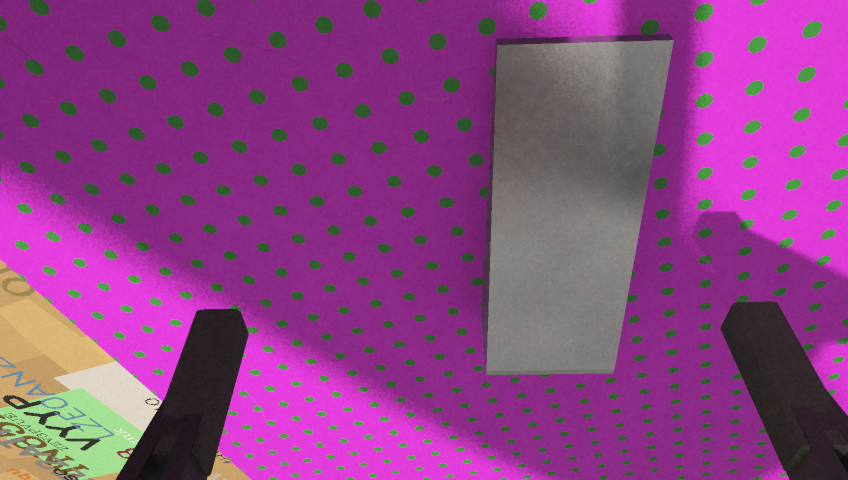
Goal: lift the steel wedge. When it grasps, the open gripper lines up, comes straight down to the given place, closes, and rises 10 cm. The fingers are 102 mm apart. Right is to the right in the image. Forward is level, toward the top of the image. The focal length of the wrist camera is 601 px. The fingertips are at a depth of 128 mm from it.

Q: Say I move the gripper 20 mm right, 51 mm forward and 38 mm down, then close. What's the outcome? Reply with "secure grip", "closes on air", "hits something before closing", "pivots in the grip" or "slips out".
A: closes on air
